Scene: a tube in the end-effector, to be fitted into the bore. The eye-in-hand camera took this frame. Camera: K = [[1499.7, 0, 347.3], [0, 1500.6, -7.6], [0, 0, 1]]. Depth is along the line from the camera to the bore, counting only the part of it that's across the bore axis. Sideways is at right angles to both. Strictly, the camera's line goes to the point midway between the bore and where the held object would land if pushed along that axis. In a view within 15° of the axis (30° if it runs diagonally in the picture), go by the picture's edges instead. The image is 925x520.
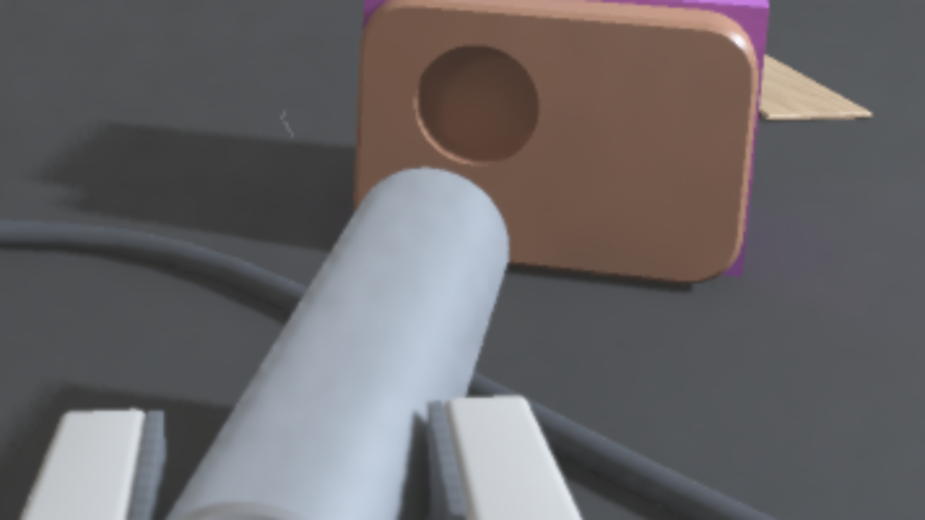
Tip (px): [429, 243]
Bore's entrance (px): [476, 105]
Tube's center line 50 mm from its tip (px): [358, 398]
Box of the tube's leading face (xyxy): [352, 168, 507, 317]
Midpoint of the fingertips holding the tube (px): [297, 485]
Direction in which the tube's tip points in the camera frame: [0.22, -0.22, 0.95]
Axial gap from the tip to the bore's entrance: 0.0668 m
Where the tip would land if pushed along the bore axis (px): [479, 117]

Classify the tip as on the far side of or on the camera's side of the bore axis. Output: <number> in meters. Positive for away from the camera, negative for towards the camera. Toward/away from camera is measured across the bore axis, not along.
0.0020

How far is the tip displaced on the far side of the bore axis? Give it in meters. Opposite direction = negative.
0.0020

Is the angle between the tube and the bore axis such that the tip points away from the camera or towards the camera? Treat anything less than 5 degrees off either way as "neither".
neither
